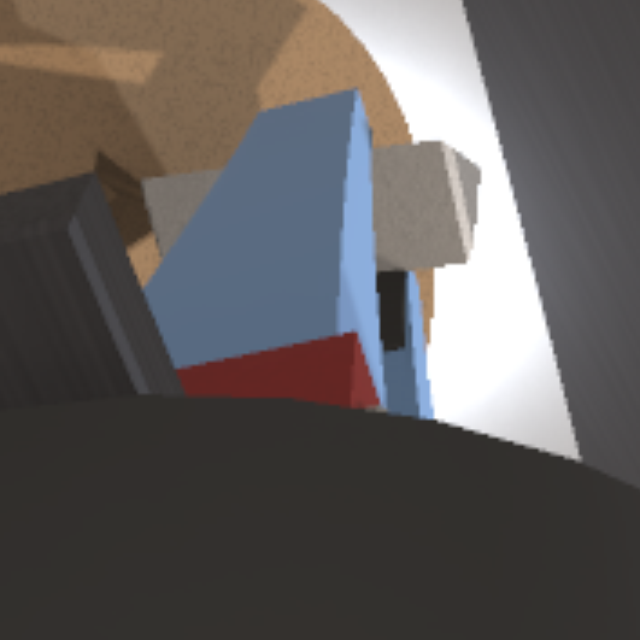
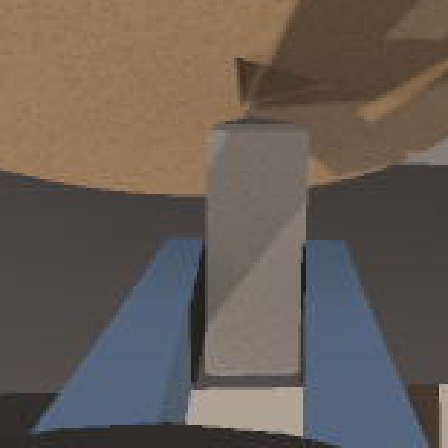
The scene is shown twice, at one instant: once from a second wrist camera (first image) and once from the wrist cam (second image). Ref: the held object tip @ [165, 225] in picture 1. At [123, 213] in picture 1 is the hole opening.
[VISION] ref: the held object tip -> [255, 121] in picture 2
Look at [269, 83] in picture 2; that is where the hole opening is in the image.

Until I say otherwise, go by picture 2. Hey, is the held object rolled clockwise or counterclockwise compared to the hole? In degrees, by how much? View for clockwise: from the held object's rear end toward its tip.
20 deg counterclockwise
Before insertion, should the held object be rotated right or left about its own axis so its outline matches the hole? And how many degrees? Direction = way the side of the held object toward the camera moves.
20 deg right
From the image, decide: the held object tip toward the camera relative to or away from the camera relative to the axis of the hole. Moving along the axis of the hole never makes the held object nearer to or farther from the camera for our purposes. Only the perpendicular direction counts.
away
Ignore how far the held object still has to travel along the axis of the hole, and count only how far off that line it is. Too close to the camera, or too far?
Too far.
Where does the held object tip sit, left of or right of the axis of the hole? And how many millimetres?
2 mm left
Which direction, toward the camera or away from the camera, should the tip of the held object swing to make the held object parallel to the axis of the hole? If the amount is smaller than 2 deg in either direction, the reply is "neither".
away
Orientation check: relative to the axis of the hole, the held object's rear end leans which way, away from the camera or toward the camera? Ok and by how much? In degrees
32 deg away
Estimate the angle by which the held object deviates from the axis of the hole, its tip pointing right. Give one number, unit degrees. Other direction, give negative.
-1
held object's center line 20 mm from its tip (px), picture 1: [298, 209]
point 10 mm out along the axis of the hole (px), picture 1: [164, 225]
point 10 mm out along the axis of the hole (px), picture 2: [267, 138]
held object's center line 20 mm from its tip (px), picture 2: [253, 236]
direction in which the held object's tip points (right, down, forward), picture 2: [0.03, -0.98, -0.19]
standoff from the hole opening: 6 mm
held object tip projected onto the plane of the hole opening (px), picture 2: [257, 89]
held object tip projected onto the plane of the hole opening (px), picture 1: [142, 218]
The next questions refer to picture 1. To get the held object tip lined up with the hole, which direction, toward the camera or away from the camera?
toward
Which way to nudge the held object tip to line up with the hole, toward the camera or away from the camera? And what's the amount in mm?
3 mm toward
